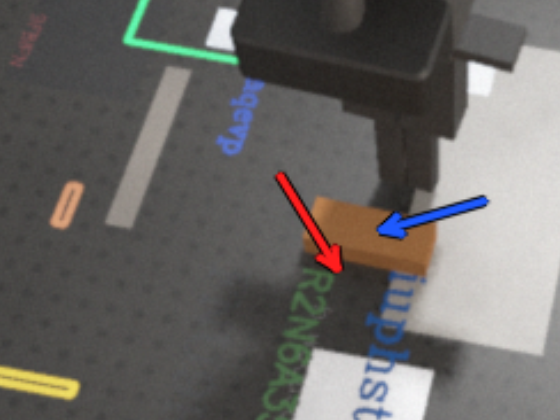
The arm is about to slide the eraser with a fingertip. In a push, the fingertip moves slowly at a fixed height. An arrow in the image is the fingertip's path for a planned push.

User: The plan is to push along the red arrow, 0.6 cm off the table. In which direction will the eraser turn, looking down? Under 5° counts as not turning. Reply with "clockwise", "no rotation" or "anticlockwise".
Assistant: anticlockwise
